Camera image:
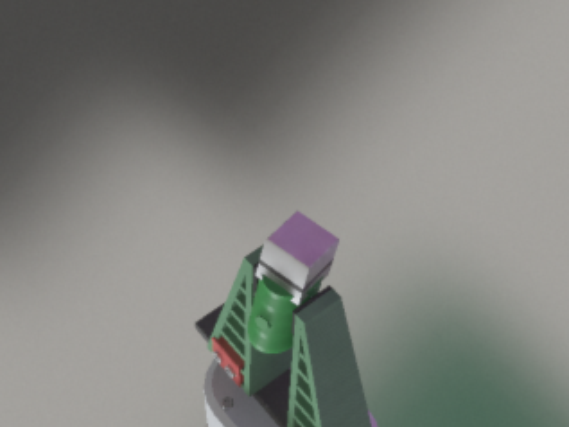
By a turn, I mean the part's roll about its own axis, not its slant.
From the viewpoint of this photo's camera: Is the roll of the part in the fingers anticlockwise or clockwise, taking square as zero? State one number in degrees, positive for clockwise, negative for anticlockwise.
-14.5
